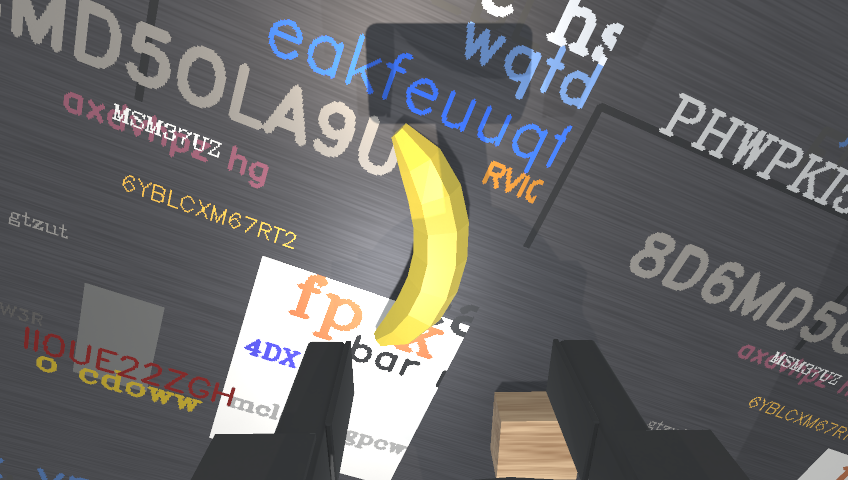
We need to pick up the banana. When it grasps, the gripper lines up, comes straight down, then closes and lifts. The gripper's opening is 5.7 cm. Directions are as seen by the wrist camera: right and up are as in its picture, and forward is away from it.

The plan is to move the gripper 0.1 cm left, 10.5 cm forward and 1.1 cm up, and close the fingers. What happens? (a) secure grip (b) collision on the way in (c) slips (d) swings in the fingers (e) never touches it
a

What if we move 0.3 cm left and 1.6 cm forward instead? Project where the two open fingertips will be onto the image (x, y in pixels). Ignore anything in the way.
[351, 353] and [526, 352]

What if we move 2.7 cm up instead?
[352, 273] and [549, 272]

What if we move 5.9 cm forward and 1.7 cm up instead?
[375, 286] and [509, 285]

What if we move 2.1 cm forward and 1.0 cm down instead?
[362, 379] and [531, 378]
